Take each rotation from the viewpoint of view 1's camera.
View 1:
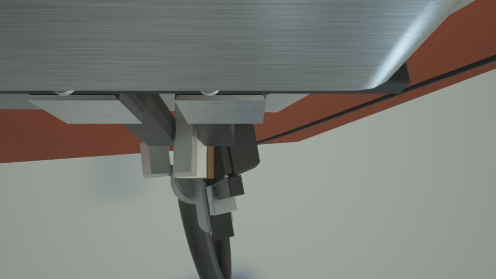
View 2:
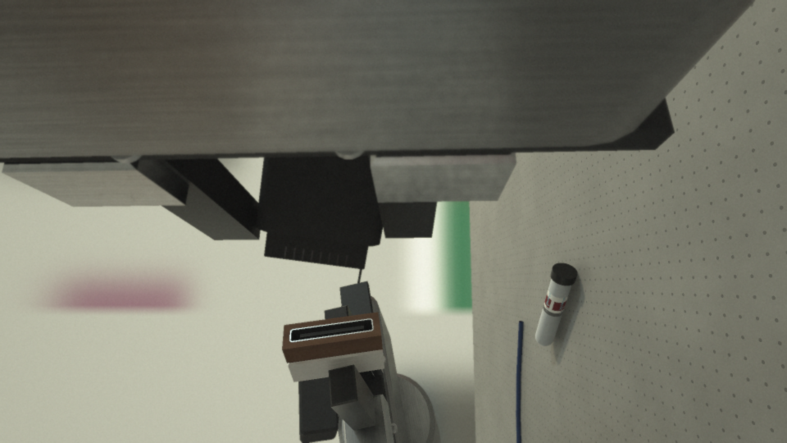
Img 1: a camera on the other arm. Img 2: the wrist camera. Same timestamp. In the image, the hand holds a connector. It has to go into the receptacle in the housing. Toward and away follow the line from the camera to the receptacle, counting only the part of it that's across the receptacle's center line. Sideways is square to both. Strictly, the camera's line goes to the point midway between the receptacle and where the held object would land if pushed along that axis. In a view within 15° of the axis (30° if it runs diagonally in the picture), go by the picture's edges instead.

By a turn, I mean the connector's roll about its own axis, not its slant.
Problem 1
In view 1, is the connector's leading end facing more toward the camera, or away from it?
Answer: toward
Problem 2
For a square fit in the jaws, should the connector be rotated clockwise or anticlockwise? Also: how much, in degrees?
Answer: 10 deg anticlockwise
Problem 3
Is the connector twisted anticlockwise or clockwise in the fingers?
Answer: clockwise
